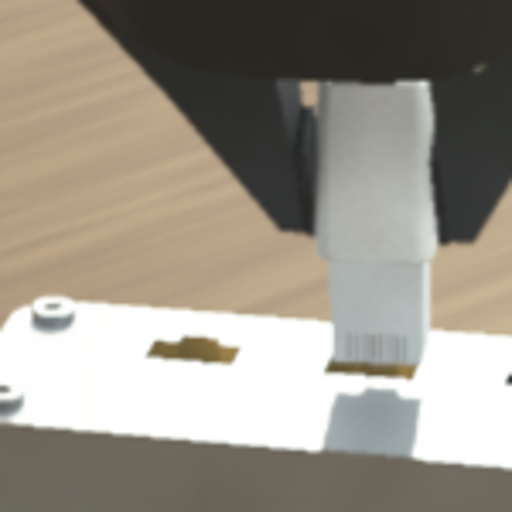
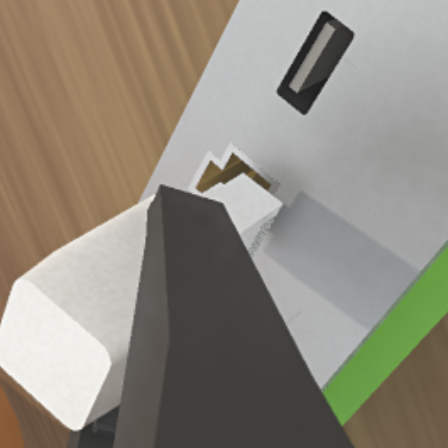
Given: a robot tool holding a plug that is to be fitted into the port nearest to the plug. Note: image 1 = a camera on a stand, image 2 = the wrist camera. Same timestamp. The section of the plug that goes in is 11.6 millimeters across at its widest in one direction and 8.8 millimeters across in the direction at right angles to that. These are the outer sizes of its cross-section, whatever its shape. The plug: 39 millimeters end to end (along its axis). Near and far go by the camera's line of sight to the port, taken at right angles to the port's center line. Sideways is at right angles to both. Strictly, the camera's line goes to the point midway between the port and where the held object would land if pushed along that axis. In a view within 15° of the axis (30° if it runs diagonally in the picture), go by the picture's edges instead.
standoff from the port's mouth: 3.9 mm
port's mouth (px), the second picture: x=233, y=199
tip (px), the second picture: x=246, y=220

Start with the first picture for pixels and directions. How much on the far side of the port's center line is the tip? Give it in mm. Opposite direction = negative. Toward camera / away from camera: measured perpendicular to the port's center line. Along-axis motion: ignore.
-4.4

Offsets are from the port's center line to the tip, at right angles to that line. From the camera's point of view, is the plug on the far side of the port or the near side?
The near side
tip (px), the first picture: x=380, y=353
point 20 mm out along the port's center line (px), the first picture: x=373, y=221

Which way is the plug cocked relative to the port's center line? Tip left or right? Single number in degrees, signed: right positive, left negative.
1

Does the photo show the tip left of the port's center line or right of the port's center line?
right

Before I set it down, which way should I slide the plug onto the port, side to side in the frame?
Left
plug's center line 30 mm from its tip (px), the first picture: x=379, y=130
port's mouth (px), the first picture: x=371, y=367

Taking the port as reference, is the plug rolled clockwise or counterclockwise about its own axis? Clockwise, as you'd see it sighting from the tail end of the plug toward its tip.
counterclockwise

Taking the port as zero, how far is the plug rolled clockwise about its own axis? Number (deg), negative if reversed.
-3
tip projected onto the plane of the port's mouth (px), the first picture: x=380, y=381
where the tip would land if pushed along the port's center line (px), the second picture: x=261, y=210
